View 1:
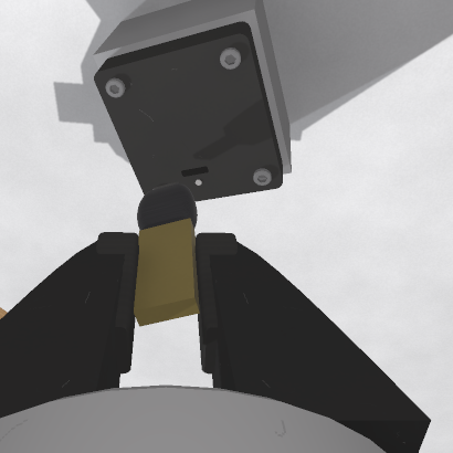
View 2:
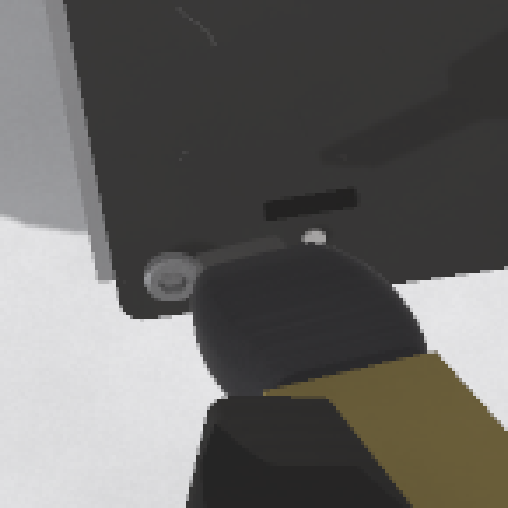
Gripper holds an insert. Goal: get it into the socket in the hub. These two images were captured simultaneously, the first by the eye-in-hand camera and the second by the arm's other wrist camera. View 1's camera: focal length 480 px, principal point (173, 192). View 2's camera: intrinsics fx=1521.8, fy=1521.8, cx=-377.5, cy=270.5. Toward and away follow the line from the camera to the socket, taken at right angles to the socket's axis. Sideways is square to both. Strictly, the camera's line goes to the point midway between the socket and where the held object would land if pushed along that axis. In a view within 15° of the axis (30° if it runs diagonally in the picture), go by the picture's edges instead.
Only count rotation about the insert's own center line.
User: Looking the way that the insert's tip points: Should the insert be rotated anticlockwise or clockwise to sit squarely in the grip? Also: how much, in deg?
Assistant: Clockwise, 17°
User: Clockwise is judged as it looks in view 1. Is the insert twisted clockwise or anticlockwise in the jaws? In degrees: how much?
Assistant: Anticlockwise, 17°
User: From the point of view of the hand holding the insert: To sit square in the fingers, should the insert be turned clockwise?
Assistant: Yes
